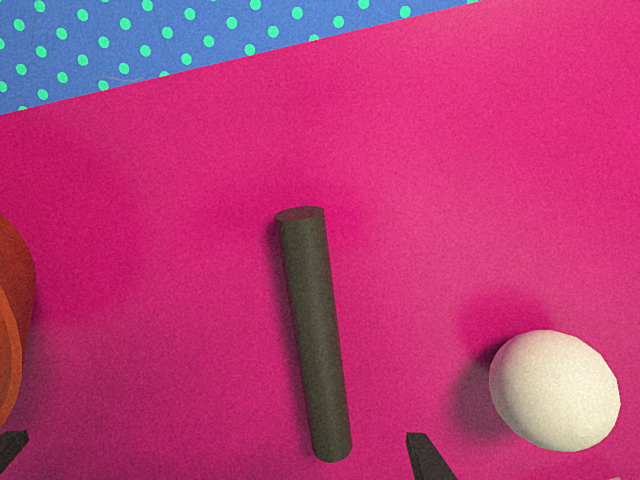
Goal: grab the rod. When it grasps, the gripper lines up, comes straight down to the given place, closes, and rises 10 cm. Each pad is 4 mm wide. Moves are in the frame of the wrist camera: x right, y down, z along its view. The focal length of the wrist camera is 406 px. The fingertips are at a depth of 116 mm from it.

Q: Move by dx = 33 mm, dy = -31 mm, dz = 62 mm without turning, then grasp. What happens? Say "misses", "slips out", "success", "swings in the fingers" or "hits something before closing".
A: success

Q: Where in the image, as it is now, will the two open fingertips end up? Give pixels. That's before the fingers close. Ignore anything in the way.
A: (205, 296) and (450, 297)
